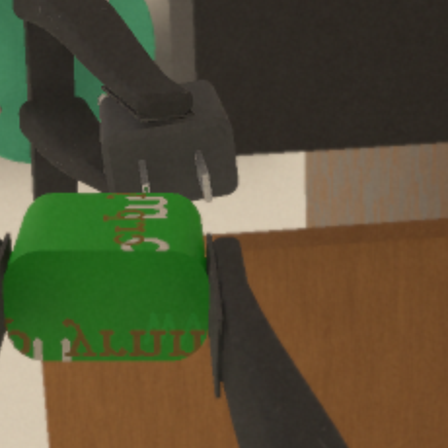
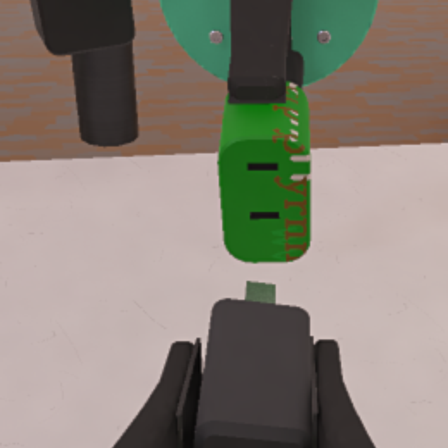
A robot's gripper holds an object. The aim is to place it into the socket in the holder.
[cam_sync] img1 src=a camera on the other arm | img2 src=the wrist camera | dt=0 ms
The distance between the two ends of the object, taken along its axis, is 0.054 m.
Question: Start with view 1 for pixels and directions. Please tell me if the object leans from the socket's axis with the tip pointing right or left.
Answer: right
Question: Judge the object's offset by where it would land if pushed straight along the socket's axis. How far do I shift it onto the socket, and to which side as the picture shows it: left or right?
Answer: 16 mm to the left
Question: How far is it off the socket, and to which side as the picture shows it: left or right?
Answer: 16 mm to the right
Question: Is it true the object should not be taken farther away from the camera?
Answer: No
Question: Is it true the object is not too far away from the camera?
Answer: Yes
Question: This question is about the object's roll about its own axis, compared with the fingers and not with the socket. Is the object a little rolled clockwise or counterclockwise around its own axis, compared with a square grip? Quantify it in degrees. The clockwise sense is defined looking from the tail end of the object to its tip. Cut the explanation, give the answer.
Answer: 8.8 degrees clockwise
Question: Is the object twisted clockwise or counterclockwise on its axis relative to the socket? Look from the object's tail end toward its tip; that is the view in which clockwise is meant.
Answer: clockwise
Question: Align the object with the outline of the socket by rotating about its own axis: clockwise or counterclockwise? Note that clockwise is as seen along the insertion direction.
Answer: counterclockwise
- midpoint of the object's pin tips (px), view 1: [177, 194]
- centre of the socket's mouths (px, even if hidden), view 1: [95, 240]
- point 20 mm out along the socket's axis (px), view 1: [100, 203]
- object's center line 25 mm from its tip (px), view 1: [168, 156]
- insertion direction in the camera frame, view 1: [0.00, 0.40, -0.92]
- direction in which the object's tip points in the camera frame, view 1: [0.06, 0.40, -0.91]
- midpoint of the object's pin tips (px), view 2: [257, 308]
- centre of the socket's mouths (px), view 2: [263, 191]
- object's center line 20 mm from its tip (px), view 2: [253, 367]
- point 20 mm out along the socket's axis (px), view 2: [261, 242]
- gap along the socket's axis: 22 mm
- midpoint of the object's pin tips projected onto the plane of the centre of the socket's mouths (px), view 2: [259, 250]
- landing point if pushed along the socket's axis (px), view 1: [179, 233]
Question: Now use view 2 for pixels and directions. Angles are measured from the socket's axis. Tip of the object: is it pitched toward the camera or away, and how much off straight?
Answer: Away, 3.6°
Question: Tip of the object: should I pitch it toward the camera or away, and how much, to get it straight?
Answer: Toward, 3.6°
